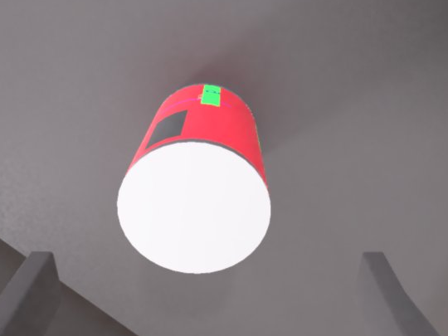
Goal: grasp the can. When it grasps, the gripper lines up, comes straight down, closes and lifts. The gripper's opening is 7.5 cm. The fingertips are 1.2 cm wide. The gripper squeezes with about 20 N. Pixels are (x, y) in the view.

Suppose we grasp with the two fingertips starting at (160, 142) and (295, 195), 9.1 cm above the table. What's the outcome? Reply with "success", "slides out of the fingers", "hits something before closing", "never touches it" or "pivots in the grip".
hits something before closing
